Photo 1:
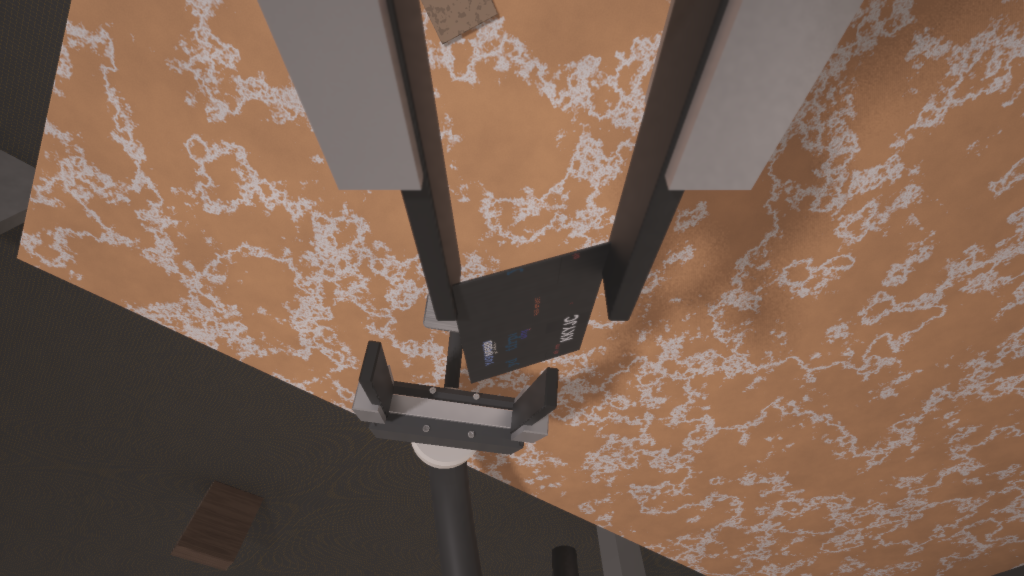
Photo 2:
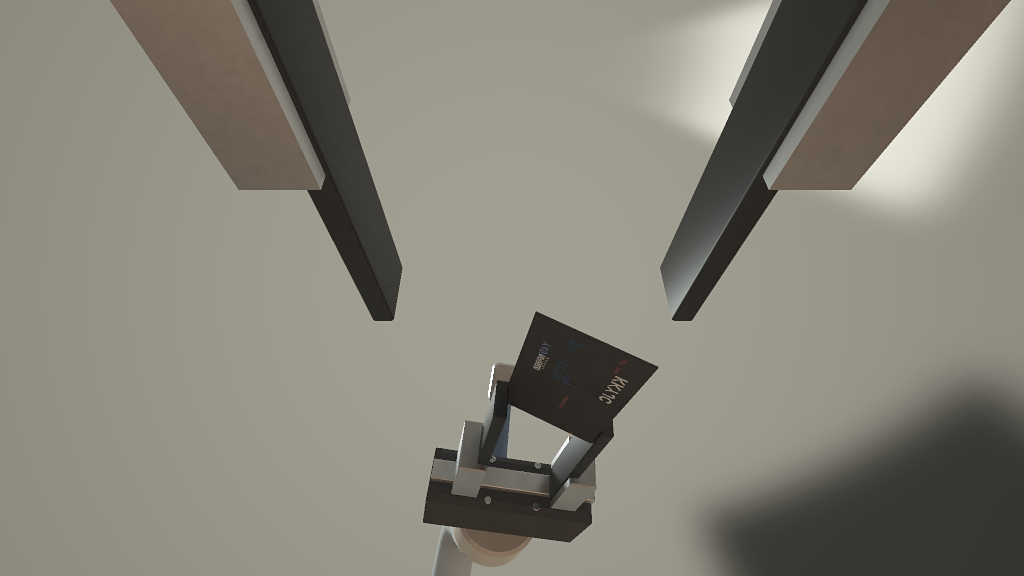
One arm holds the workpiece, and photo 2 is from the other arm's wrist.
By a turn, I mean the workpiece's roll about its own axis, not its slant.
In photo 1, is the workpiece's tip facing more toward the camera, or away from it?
away
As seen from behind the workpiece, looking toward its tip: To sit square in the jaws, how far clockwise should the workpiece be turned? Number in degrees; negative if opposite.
18
